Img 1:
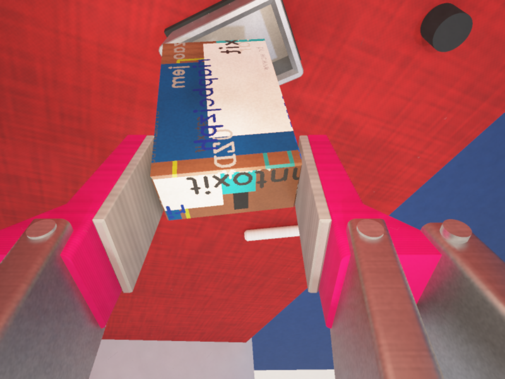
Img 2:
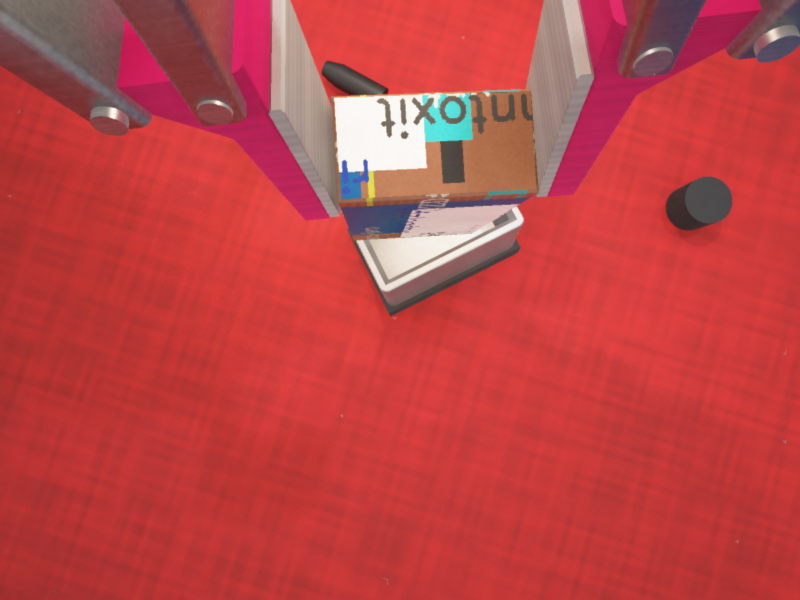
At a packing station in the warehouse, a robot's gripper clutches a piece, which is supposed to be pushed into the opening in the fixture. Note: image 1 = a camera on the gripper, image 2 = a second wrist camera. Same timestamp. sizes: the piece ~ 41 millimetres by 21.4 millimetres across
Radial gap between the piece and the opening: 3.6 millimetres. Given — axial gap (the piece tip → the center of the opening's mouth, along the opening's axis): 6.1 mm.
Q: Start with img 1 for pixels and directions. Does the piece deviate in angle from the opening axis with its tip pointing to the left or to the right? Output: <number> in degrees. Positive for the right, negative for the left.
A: -10

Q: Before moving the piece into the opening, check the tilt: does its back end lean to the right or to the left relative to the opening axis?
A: right

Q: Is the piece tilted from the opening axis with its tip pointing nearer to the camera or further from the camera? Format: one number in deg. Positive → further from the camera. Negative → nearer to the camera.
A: -11

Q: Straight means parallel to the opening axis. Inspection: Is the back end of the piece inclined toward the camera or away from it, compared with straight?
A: The back end is inclined 11° away from the camera.

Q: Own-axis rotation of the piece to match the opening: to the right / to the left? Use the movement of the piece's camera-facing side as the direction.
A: left

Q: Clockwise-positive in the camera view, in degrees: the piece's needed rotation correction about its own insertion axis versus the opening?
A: -23°
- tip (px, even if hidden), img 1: (216, 64)
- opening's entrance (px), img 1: (232, 62)
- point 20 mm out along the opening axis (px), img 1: (231, 77)
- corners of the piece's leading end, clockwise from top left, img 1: (164, 44), (262, 39), (261, 82), (174, 87)
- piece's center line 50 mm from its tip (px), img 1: (225, 145)
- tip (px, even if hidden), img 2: (411, 206)
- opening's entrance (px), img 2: (431, 213)
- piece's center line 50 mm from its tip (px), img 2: (426, 170)
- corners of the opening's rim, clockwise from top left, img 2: (354, 210), (472, 152), (510, 217), (388, 278)
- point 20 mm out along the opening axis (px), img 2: (429, 190)
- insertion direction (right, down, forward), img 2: [0.06, 0.21, 0.97]
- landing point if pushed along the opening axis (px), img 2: (412, 213)
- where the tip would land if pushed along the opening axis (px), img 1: (217, 60)

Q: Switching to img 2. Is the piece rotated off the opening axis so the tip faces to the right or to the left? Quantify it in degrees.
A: left, 6 deg
